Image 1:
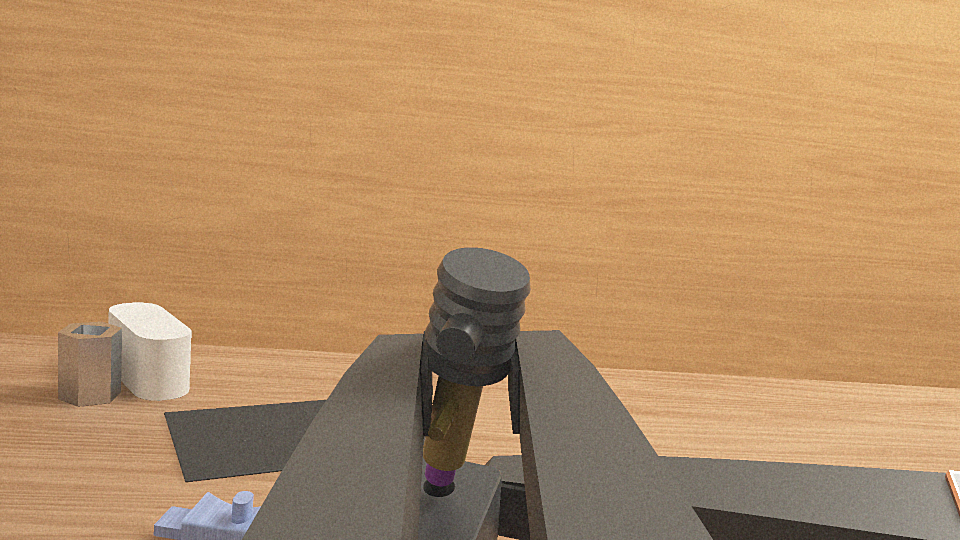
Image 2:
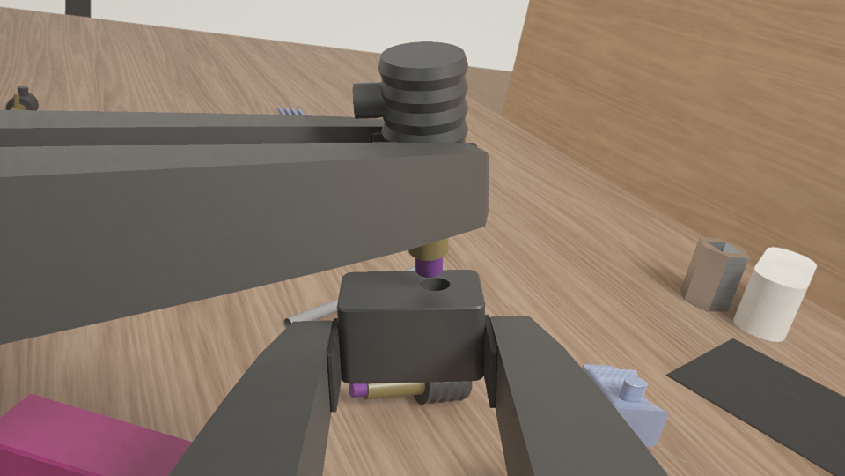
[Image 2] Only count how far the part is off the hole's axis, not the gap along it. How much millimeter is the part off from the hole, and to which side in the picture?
1.2 mm to the left
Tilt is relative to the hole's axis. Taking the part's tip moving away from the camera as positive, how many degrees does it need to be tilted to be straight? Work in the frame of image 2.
-9.4°
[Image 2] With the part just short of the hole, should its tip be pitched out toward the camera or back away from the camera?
Out toward the camera
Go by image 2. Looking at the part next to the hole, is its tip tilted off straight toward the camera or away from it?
Its tip is tilted off away from the camera.
